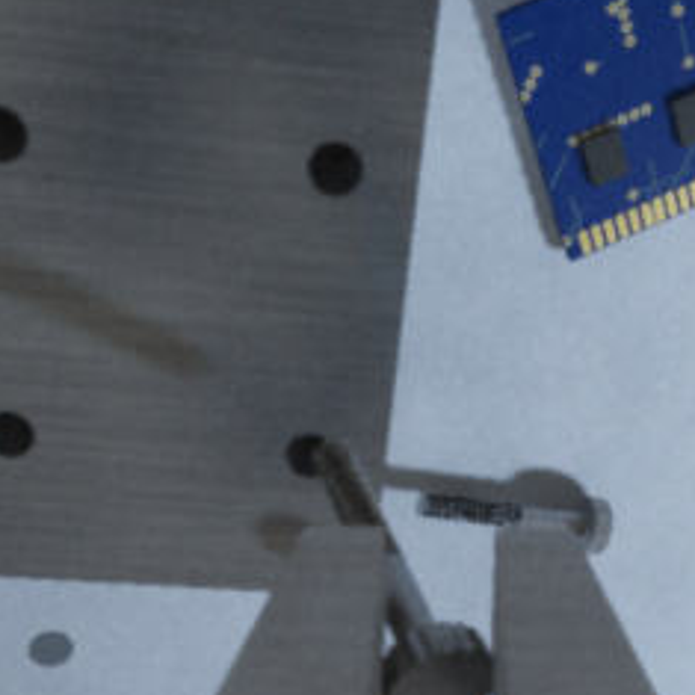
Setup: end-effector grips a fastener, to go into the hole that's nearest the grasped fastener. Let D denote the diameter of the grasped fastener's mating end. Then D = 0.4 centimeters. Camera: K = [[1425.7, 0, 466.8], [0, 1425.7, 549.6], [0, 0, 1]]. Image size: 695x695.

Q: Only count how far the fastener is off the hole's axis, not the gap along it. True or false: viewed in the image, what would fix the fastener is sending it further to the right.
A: False
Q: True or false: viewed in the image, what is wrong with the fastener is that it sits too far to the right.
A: True
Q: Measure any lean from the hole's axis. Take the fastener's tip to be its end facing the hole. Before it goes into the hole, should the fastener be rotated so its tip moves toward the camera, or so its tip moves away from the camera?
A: It should be rotated so its tip moves away from the camera.
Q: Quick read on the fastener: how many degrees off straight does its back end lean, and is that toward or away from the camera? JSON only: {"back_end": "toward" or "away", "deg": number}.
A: {"back_end": "away", "deg": 10.6}
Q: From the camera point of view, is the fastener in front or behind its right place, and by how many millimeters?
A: In front, 3 mm
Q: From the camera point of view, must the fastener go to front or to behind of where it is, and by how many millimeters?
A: To behind, 3 mm
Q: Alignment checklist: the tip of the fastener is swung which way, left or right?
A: left
